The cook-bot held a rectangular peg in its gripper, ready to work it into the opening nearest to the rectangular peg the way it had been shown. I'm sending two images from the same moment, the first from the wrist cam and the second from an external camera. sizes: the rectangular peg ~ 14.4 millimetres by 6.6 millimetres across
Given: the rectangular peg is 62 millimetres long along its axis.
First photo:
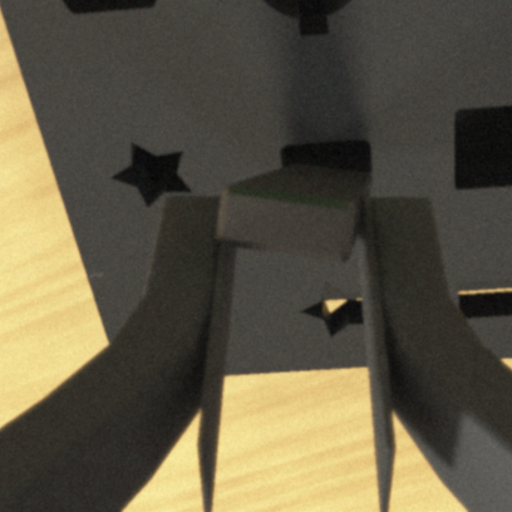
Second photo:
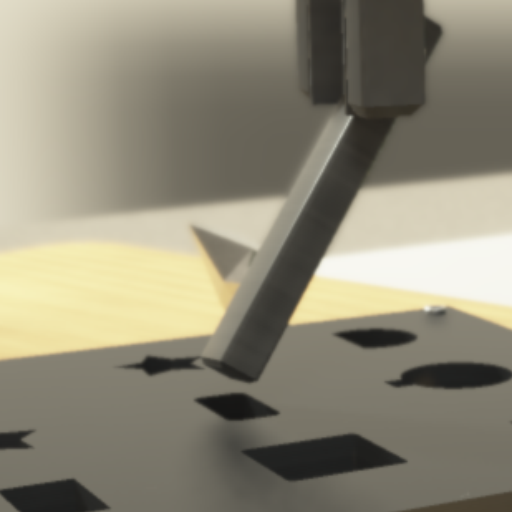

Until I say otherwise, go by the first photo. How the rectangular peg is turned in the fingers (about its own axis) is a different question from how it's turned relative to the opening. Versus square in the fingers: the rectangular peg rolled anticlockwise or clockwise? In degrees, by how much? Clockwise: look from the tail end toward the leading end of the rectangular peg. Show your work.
Across its leading end, its midline runs from (295, 181) to (366, 191)
Square in the fingers, that would run from (295, 186) to (366, 187)
So it's rolled about 7° clockwise
Answer: Clockwise, 7 degrees

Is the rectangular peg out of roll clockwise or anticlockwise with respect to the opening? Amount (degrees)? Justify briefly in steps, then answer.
Across its leading end, its midline runs from (295, 181) to (366, 191)
Matched to the opening, that would run from (295, 188) to (366, 184)
So it's rolled about 11° clockwise
Answer: Clockwise, 11 degrees

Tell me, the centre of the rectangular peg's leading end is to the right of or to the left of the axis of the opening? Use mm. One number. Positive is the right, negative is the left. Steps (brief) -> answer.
Leading end at (330, 186), opening at (326, 161)
Gap along the axis ≈ 5.4 mm
Pushed straight in, it lands at (329, 168)
Its miss has a component of 3.0 px to the right
Scale that way ≈ 5.54 px/mm
Offset = 3.0 / 5.54 = 0.5 mm
Answer: 0.5

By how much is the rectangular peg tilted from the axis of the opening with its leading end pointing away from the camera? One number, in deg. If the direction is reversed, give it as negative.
34

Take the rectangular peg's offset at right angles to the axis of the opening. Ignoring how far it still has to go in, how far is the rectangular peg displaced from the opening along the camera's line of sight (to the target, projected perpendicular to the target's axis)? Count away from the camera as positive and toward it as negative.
+1.6 mm

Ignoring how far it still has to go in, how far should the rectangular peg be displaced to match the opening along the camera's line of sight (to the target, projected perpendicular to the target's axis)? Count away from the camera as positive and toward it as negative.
-1.6 mm

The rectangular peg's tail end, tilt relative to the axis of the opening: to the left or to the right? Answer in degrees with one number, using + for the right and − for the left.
-5
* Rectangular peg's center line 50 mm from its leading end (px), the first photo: (297, 213)
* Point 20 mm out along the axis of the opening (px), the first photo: (329, 234)
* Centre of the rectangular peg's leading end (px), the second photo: (226, 373)
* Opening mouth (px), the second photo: (236, 406)
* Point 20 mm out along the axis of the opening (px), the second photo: (231, 275)
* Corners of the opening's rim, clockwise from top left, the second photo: (190, 398), (242, 391), (284, 414), (230, 422)
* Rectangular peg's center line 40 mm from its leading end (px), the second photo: (350, 142)
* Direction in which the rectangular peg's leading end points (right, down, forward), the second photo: [-0.45, 0.88, -0.16]
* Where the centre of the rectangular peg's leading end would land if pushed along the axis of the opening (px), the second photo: (227, 408)

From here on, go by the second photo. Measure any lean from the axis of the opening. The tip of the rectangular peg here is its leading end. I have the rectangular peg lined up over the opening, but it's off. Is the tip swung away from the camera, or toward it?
Toward the camera.

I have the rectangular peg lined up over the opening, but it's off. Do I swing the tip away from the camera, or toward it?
Away from the camera.
